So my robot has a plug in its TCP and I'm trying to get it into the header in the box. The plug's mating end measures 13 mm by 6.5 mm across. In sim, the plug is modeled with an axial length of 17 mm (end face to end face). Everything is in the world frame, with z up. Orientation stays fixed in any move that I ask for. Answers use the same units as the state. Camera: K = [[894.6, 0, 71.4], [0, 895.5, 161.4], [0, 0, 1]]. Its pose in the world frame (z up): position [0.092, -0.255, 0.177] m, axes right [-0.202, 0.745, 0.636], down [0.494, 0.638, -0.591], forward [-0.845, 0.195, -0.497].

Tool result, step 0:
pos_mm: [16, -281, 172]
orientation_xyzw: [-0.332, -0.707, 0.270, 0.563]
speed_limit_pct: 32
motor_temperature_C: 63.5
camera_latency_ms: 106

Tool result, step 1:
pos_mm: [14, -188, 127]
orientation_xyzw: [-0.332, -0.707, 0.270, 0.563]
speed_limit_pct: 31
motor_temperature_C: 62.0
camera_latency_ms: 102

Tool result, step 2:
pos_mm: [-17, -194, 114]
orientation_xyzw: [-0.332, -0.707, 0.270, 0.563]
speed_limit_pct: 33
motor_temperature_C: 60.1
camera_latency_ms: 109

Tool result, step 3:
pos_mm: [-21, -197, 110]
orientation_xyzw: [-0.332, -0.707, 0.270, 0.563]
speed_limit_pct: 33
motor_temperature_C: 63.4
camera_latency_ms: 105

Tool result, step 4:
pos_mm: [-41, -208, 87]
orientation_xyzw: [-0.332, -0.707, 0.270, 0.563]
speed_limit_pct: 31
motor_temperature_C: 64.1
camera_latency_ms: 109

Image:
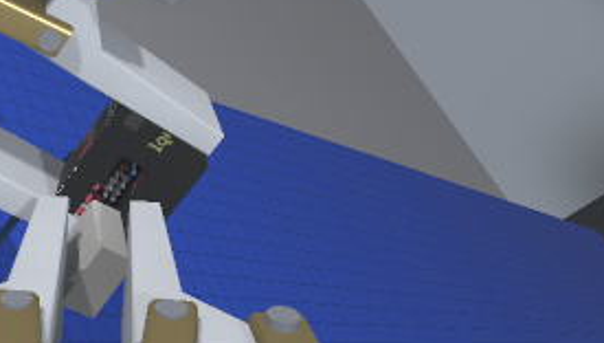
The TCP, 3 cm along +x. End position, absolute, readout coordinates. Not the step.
[-11, -208, 87]

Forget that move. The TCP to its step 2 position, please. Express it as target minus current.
[24, 14, 27]

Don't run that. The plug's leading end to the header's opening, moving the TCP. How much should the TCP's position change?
[-22, 4, -1]

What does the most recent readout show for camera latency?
109 ms
